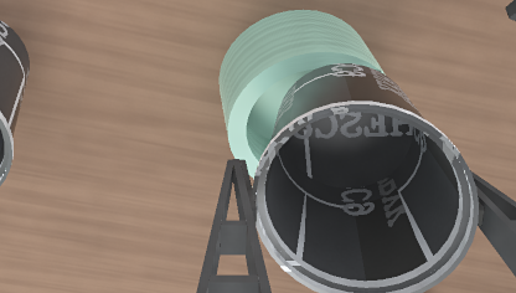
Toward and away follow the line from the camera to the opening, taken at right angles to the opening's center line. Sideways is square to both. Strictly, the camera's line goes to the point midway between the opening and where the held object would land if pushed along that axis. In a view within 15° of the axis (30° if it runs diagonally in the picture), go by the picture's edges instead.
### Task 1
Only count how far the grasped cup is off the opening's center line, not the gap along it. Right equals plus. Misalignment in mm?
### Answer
8.1 mm

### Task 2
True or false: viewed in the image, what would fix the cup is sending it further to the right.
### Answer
False

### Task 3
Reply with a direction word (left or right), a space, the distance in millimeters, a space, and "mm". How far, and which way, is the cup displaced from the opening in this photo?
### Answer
right 8.1 mm

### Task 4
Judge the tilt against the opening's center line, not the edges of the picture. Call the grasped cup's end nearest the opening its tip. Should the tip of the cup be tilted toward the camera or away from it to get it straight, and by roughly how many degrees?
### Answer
Toward the camera, 18.9°

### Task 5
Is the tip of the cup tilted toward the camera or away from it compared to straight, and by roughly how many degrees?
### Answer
Away from the camera, 18.9°

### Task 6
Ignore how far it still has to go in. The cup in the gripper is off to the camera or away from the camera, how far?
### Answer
To the camera, 2.9 mm.

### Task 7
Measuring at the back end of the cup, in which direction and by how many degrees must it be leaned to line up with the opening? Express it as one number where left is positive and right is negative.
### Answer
-5.8°

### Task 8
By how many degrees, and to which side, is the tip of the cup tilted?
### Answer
5.8° to the right

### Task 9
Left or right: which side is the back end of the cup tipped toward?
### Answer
Left
